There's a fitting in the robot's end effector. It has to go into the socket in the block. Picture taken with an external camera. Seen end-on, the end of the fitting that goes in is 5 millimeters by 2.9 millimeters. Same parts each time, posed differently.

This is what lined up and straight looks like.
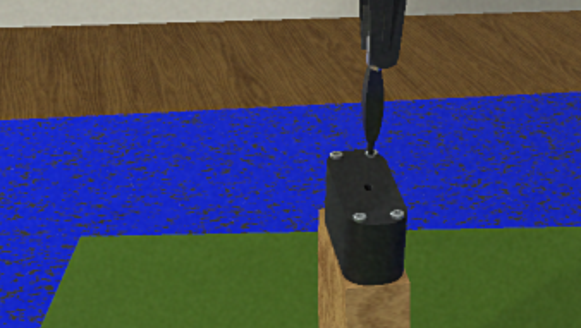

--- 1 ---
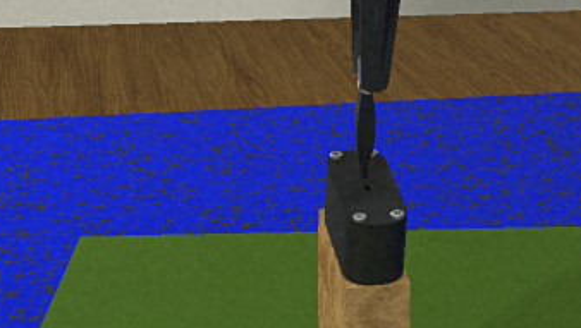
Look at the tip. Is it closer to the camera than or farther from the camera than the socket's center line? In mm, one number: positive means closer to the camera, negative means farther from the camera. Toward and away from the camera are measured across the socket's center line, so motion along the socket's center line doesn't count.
-9
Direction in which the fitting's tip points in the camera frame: [-0.09, 0.89, 0.45]

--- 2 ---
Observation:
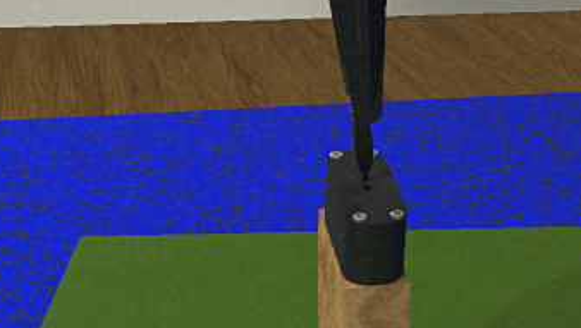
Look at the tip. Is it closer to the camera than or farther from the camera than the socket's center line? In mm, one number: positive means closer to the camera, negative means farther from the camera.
-4
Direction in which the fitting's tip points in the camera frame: [-0.04, 0.66, 0.75]

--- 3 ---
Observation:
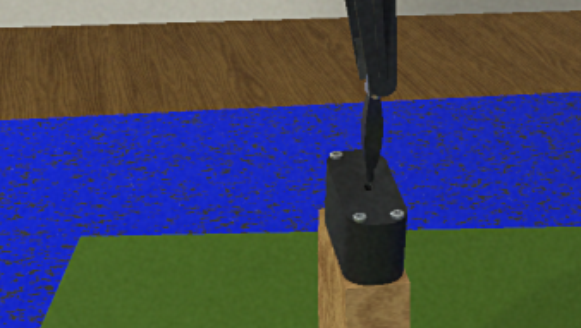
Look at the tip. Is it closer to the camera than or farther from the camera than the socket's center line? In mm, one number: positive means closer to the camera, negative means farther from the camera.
-4
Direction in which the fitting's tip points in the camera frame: [-0.10, 0.87, 0.48]

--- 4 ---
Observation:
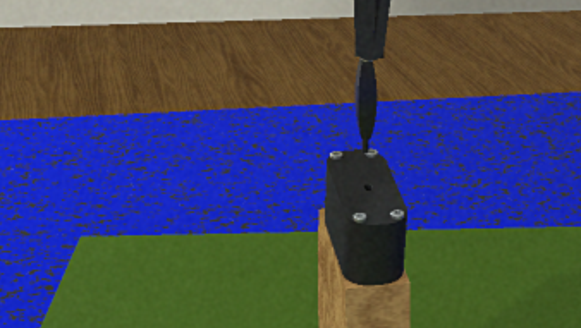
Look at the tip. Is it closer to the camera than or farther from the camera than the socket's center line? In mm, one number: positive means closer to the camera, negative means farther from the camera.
7
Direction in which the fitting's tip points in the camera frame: [-0.06, 0.91, 0.42]

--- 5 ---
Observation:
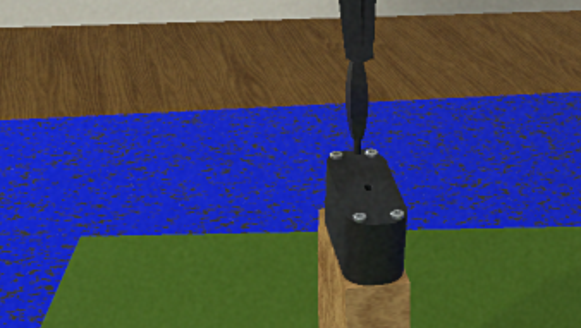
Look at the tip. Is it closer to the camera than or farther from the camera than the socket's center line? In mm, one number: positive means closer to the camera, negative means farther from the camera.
-5
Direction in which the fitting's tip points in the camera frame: [-0.04, 0.95, 0.32]

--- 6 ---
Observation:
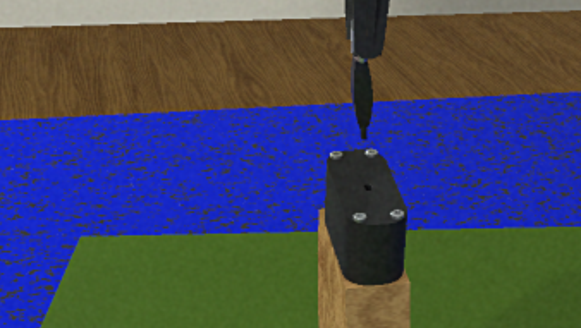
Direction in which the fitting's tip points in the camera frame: [-0.04, 0.79, 0.62]

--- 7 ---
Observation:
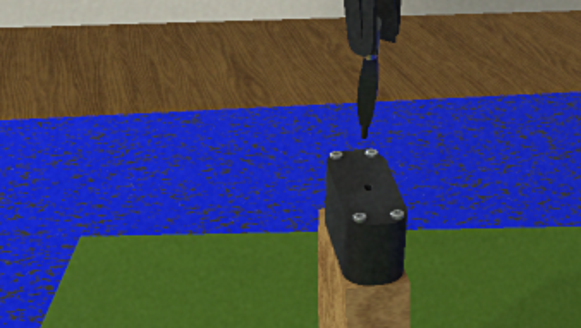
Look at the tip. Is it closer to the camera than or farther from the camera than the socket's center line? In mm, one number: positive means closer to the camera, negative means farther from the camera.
1
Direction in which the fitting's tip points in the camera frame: [-0.14, 0.80, 0.59]
